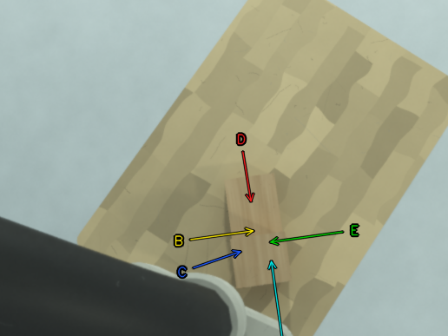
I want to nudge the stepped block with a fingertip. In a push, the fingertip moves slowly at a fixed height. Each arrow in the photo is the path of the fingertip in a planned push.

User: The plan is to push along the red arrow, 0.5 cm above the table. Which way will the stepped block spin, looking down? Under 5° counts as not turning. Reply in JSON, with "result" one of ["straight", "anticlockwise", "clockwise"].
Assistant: {"result": "straight"}
